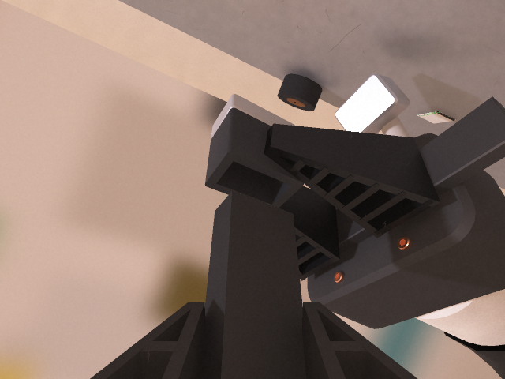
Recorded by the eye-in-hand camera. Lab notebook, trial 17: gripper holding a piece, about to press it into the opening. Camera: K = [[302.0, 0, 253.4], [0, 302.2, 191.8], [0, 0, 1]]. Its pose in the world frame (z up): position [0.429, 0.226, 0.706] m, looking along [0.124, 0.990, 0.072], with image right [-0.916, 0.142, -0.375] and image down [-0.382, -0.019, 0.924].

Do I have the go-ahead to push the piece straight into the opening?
Yes. It's lined up and straight, so slide it straight in.
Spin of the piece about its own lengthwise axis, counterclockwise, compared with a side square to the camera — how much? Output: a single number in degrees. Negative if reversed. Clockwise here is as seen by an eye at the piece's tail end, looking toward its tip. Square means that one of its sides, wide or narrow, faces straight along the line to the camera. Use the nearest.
-31.3
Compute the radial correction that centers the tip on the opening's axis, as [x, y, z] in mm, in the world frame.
[0.0, -0.2, -0.2]
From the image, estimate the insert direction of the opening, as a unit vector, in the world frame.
[0.38, 0.65, -0.66]
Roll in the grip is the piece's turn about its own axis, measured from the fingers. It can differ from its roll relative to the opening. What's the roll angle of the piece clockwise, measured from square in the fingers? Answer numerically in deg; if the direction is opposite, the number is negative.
31.2
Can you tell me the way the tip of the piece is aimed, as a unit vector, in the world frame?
[0.37, 0.65, -0.66]
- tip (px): (254, 209)
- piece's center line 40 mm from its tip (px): (254, 333)
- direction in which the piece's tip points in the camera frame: [0.00, -0.77, 0.64]
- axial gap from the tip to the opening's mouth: 0.0111 m
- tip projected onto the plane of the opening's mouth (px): (254, 185)
